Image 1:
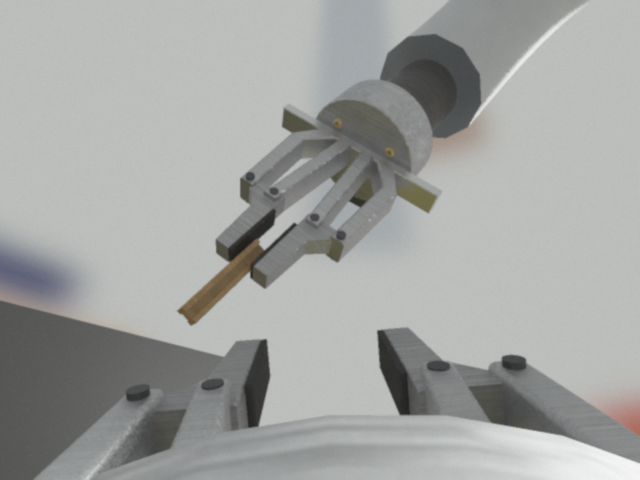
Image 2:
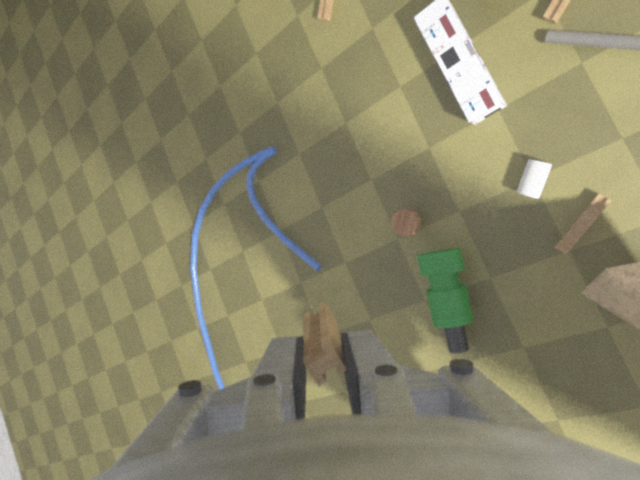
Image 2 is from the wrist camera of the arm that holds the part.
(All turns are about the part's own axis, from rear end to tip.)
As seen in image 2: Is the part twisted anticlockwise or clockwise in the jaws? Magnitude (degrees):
Anticlockwise, 27 degrees

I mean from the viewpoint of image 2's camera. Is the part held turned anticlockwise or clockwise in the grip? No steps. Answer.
Anticlockwise

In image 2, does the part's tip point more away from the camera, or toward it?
Away
